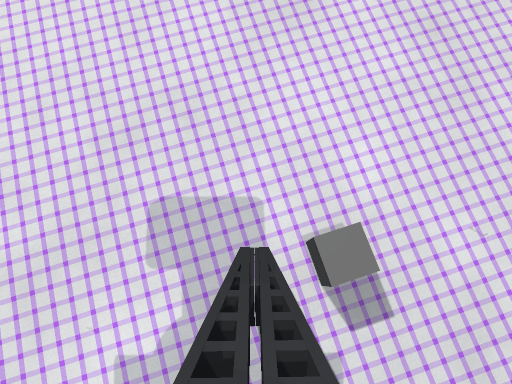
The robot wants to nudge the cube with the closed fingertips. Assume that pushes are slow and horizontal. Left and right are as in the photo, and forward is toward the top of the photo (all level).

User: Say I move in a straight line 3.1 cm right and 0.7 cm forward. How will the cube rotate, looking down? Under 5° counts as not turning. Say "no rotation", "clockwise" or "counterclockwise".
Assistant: clockwise
